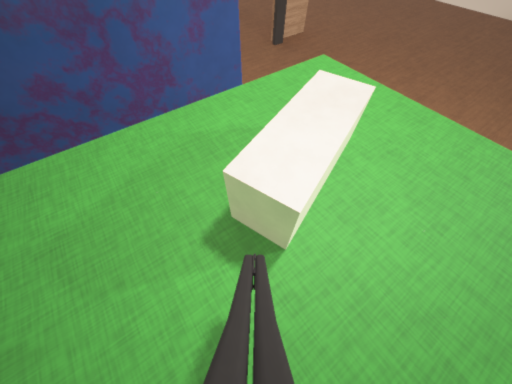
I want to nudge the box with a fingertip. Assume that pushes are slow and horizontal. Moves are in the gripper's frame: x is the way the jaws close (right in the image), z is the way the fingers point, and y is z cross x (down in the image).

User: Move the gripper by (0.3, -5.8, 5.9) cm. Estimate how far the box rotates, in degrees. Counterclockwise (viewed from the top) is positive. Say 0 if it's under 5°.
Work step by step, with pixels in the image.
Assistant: The push goes from (254, 260) to (261, 153).
In the image, it goes mostly up.
The center of mass is at (304, 150). Projected to the push's height, it's at (311, 126).
The push's line passes left of the center of mass.
Pushing up, left of the center of mass, turns it clockwise.
Answer: -11

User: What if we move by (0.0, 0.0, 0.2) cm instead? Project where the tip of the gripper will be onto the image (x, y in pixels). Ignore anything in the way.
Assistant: (254, 258)

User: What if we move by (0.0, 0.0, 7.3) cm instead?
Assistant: (256, 218)

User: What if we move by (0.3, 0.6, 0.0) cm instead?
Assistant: (258, 270)

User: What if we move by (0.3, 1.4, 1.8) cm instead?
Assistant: (258, 265)

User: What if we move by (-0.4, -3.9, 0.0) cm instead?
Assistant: (249, 191)

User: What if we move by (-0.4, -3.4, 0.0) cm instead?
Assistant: (248, 201)
